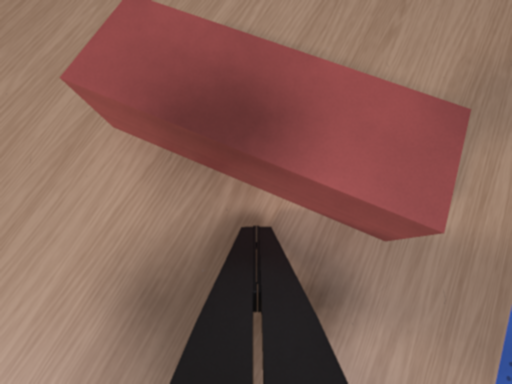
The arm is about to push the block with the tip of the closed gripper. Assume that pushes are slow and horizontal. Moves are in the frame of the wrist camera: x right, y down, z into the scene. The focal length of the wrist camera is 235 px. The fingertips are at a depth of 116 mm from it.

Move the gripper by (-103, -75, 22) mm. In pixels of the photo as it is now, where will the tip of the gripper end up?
(80, 99)

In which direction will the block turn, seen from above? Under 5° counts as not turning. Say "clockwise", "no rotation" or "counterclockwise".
no rotation
